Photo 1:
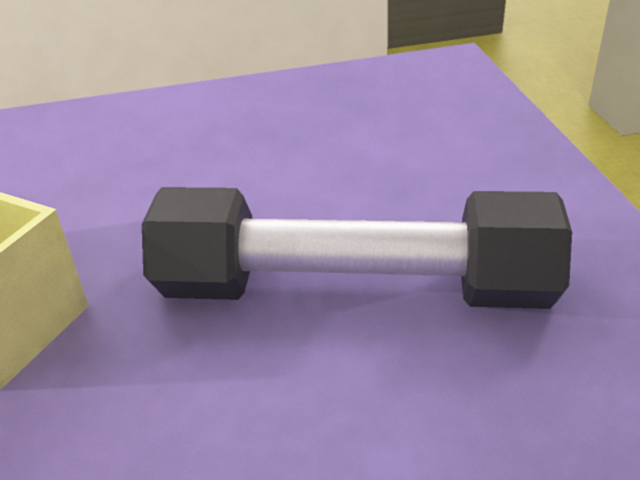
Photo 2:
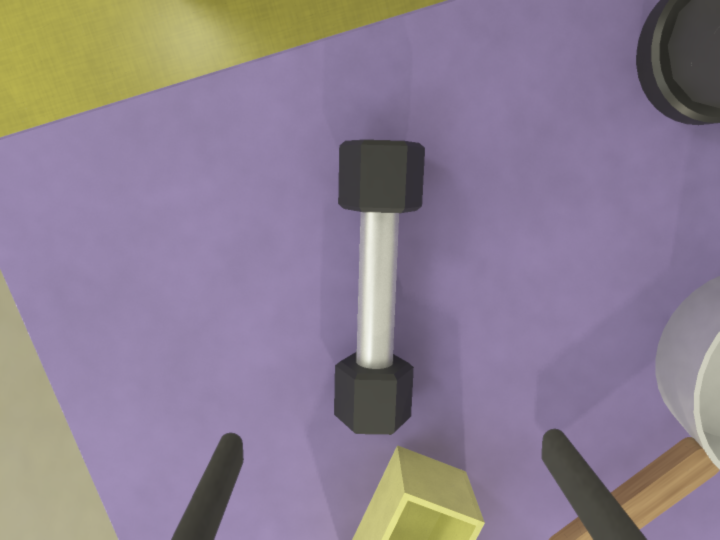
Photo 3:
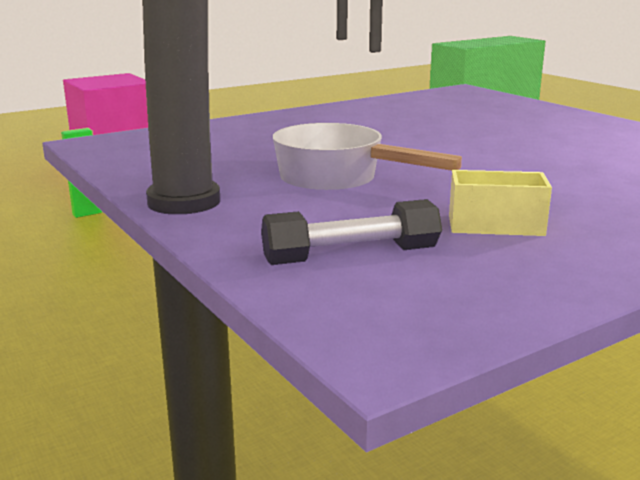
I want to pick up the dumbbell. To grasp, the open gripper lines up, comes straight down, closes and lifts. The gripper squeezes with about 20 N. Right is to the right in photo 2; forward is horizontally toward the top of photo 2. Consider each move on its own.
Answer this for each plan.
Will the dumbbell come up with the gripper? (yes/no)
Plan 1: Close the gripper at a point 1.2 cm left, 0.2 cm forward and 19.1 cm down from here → yes
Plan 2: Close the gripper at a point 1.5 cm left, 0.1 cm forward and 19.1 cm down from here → yes
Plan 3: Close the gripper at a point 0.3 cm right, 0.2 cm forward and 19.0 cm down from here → yes
